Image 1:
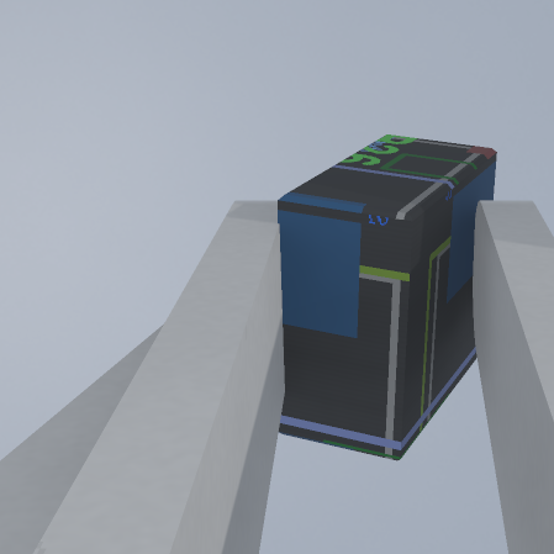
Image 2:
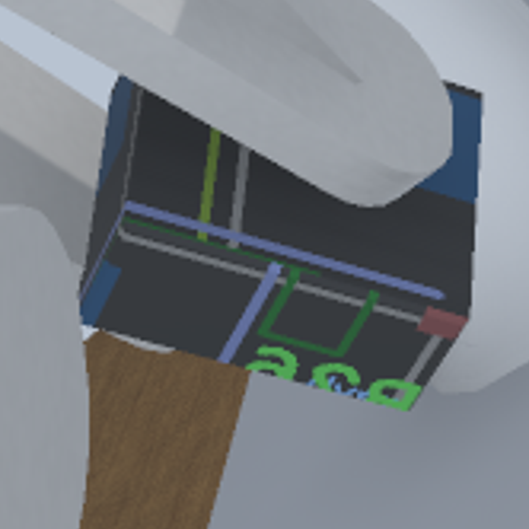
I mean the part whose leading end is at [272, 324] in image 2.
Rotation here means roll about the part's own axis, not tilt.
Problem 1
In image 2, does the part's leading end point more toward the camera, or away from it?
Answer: toward

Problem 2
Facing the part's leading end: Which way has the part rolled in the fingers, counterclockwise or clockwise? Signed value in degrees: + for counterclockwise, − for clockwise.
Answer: 21
